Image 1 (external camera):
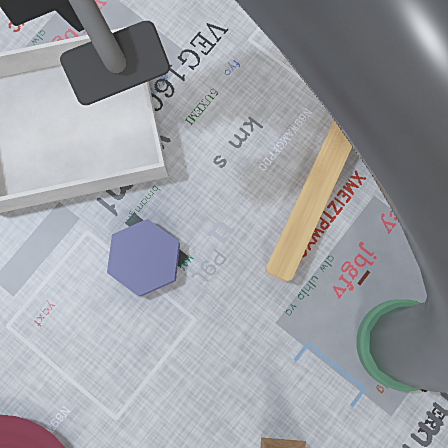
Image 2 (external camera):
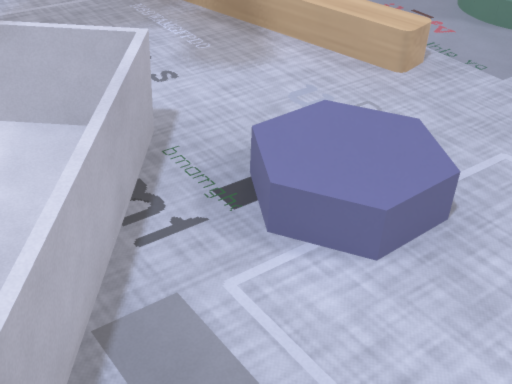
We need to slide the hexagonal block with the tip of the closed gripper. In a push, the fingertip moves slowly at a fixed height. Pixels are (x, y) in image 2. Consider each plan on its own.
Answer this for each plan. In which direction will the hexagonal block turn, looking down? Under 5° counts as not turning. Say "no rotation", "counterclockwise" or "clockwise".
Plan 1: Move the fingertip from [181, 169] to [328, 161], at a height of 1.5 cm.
no rotation
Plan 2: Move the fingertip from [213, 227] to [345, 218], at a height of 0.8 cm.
counterclockwise
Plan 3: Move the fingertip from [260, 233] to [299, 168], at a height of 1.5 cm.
clockwise
